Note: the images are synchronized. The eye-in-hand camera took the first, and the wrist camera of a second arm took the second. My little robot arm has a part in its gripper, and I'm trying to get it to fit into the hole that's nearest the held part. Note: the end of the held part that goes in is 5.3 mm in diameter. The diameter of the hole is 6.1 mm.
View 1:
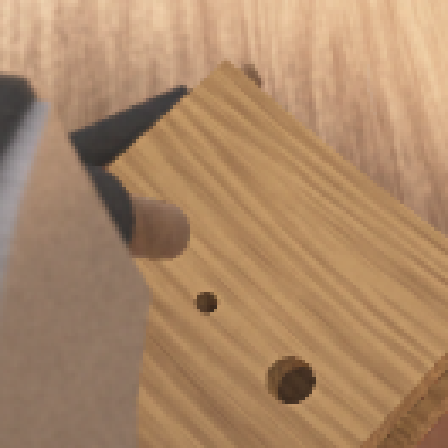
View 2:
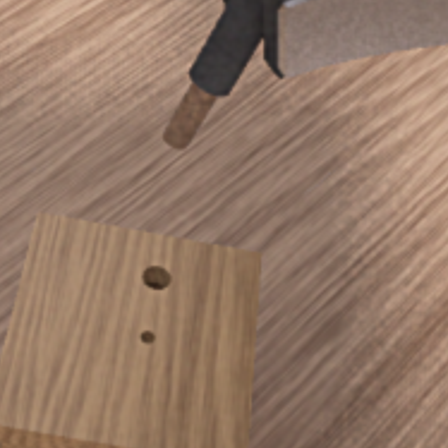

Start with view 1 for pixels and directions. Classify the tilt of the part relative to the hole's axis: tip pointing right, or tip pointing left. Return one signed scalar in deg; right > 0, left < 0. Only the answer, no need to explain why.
+1
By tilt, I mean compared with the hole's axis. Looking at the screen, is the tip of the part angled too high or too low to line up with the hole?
Too high
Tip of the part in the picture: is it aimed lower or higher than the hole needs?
higher
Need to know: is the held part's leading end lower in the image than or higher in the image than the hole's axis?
Higher
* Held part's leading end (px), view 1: [164, 230]
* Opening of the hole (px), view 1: [290, 380]
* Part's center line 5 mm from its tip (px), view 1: [139, 226]
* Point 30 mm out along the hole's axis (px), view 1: [204, 307]
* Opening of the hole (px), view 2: [156, 277]
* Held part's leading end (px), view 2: [175, 140]
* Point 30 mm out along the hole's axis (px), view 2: [180, 178]
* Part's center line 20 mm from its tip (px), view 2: [224, 56]
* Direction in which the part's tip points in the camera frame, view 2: [-0.44, 0.76, 0.48]
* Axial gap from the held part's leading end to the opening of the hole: 41.8 mm
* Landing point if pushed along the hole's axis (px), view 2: [142, 284]
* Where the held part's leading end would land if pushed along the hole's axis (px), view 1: [291, 353]
